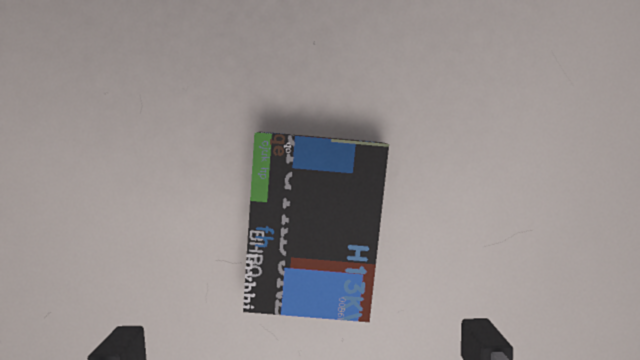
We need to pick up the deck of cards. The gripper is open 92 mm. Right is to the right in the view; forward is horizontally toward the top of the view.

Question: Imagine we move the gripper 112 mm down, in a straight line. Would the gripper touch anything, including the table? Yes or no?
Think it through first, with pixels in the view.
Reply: Path of the gripper's tip: (303, 341) to (310, 236)
Height above the table: 104 mm to -8 mm
After 104 mm, a finger hits the table at (396, 229).
Answer: Yes

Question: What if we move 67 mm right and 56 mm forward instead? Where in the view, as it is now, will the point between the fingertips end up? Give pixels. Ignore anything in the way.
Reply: (547, 149)

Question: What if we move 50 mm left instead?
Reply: (132, 341)
